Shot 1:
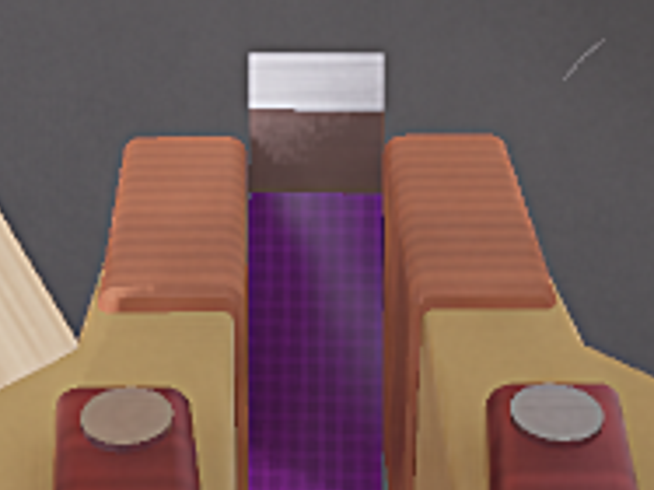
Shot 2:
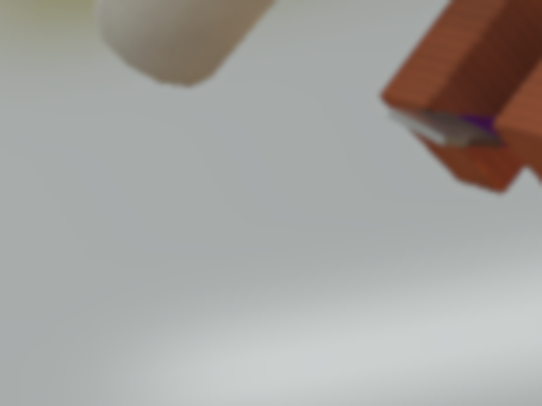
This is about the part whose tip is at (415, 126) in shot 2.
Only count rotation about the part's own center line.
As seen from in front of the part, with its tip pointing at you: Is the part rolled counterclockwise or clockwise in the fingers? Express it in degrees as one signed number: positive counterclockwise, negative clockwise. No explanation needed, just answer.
-9
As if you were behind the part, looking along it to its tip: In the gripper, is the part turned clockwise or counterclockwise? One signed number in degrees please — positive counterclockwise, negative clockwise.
9
